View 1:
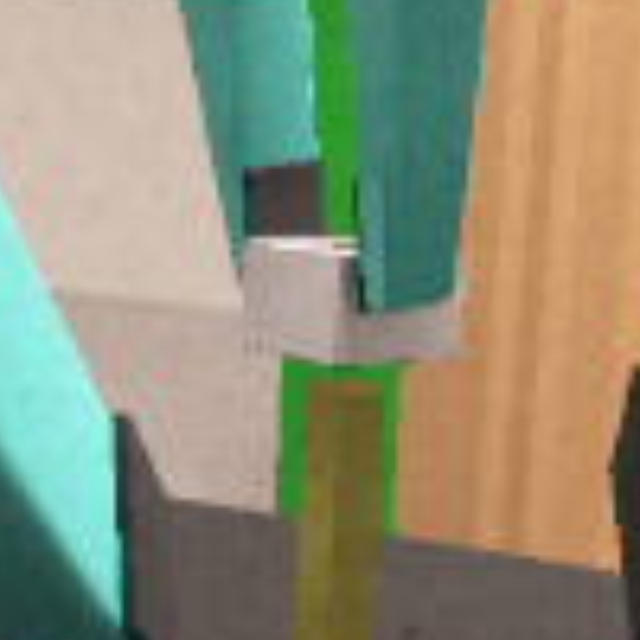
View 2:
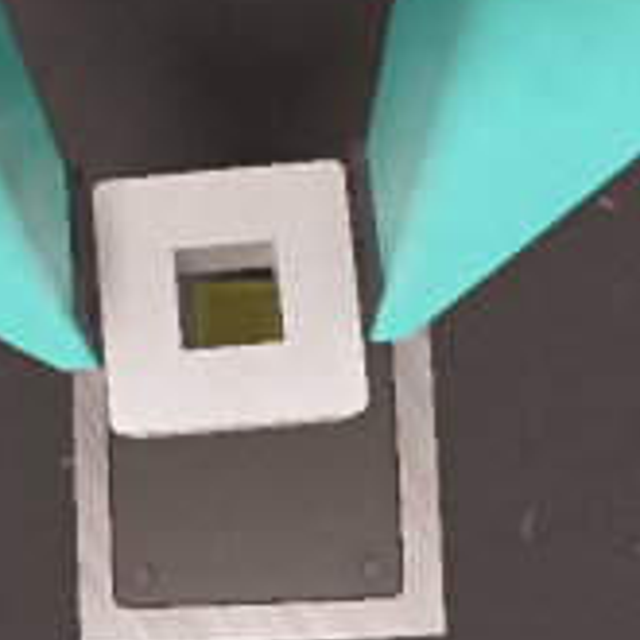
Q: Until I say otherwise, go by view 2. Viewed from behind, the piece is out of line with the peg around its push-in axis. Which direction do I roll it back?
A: Clockwise

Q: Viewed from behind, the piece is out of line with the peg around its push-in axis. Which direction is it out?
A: Counterclockwise

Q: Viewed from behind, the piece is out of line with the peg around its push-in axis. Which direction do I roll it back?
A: Clockwise
